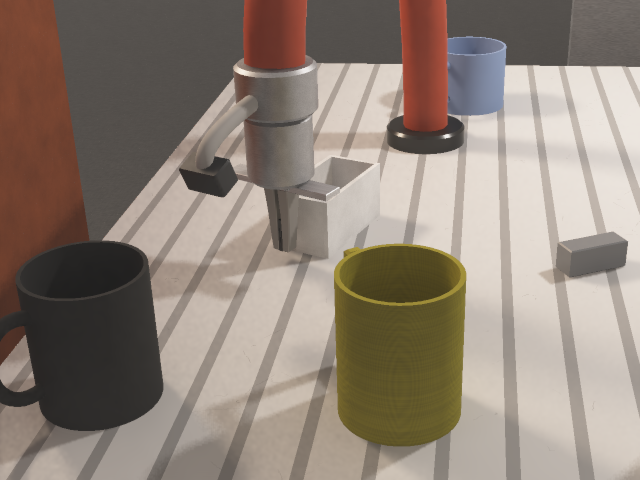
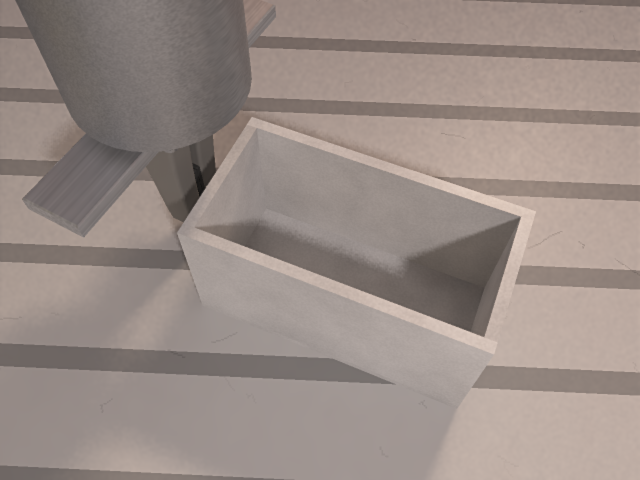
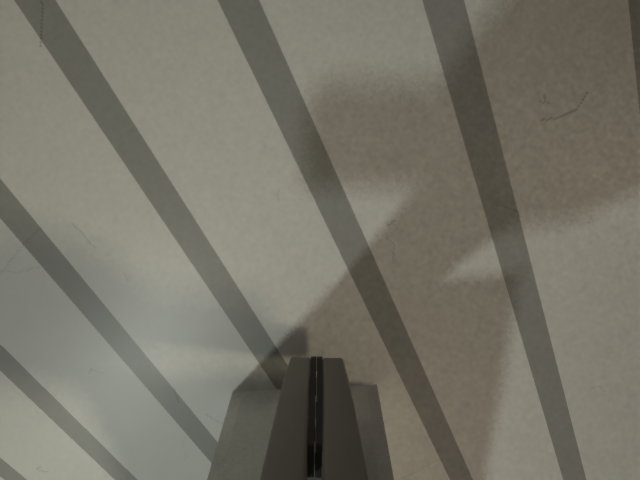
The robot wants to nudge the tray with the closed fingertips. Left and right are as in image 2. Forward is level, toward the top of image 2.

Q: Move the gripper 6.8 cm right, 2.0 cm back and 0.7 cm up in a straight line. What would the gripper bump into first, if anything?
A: The tray
